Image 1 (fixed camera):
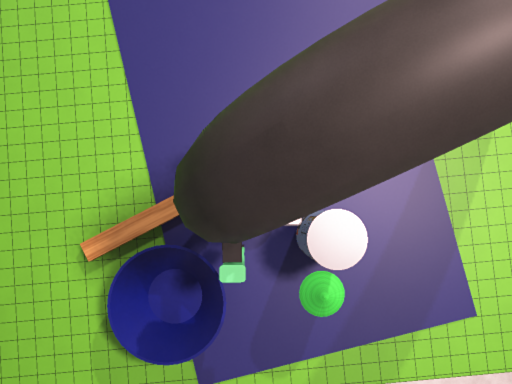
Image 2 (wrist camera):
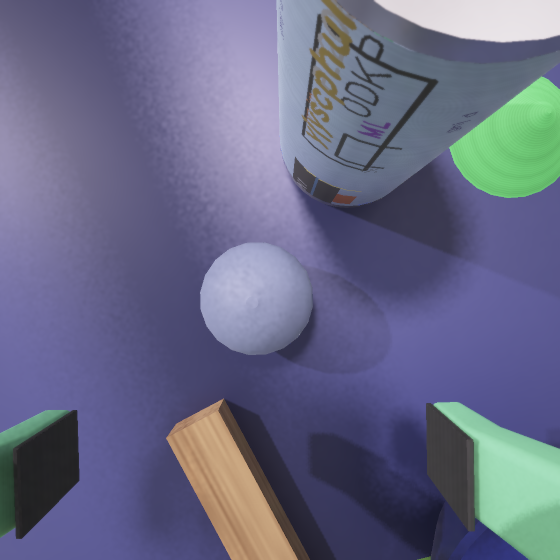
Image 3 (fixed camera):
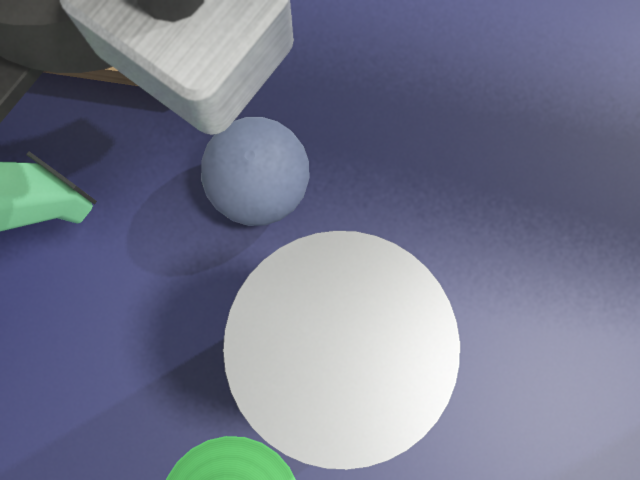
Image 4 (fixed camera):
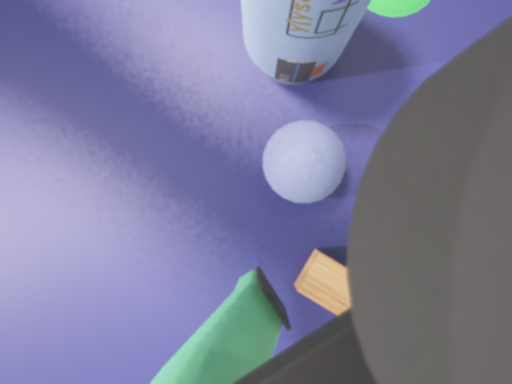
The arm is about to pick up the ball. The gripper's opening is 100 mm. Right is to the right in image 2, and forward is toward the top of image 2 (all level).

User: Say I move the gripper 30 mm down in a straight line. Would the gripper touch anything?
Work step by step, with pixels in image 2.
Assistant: Path of the gripper's tip: (251, 441) to (259, 403)
Height above the table: 72 mm to 42 mm
Nothing is in the way.
Answer: No.
